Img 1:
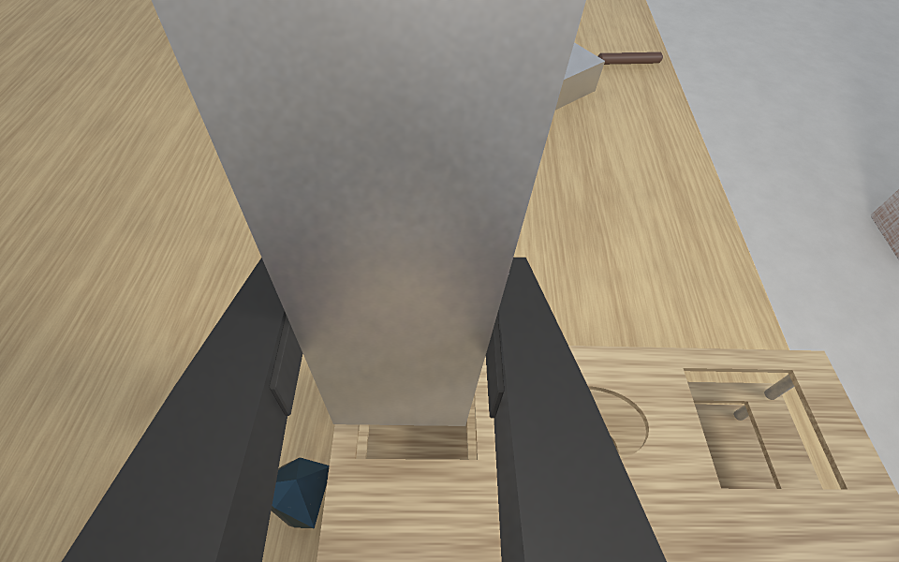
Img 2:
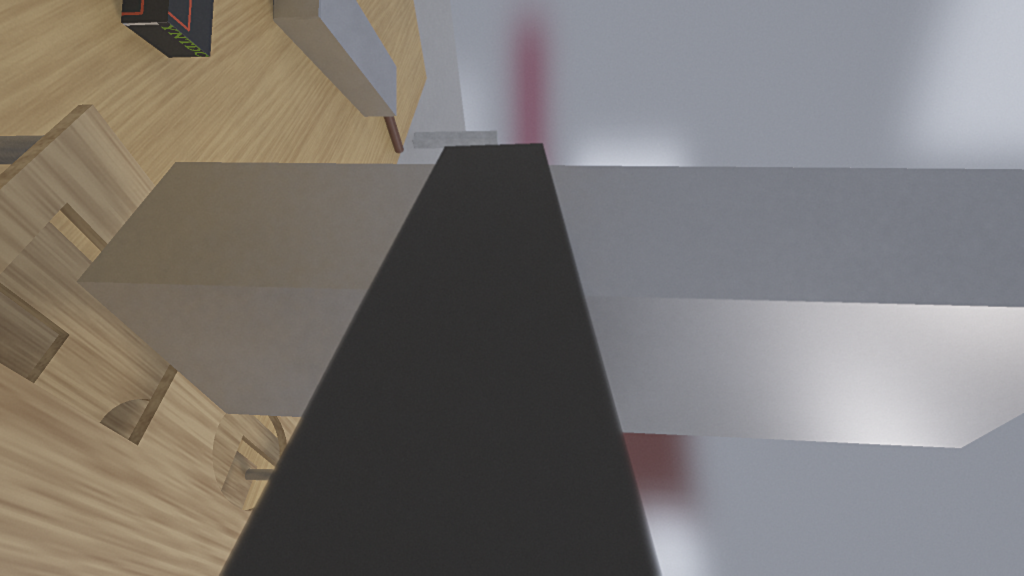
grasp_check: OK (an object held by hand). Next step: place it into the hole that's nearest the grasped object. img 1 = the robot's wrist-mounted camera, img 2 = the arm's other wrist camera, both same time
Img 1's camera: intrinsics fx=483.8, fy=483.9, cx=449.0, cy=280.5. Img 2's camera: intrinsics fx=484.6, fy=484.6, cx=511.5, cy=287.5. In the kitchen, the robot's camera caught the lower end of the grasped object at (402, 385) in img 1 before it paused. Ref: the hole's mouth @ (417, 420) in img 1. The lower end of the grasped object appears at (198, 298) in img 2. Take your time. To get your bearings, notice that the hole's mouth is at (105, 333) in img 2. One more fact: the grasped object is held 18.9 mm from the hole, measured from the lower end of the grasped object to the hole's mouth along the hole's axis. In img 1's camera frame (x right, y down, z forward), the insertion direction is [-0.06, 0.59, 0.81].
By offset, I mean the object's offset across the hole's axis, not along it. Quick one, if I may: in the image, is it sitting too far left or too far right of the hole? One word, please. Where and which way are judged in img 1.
left

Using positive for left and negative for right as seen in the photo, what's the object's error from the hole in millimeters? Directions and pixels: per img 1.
+5.0 mm

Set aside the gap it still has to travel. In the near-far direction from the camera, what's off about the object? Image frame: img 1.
It's too far from the camera.

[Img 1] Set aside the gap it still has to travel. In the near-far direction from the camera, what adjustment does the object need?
Move it nearer the camera.

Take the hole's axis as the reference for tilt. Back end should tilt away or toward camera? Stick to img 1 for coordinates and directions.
away

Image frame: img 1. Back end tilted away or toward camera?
toward
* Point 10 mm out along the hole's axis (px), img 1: (418, 409)
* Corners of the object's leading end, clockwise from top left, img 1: (345, 350), (461, 352), (462, 424), (336, 422)
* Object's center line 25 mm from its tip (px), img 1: (400, 351)
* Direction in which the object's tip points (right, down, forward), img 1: [-0.06, 0.56, 0.82]
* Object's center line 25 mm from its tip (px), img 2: (333, 302)
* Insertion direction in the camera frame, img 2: [-1.00, 0.00, 0.05]
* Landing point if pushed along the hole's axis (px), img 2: (98, 298)
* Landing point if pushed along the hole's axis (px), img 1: (403, 408)

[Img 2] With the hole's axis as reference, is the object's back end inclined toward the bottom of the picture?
Yes

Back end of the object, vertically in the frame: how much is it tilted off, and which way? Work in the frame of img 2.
1.6°, down

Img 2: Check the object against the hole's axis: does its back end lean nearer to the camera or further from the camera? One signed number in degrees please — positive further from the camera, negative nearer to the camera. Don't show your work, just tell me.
-0.8

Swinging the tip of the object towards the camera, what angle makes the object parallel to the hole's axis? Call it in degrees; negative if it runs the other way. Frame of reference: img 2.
+0.8
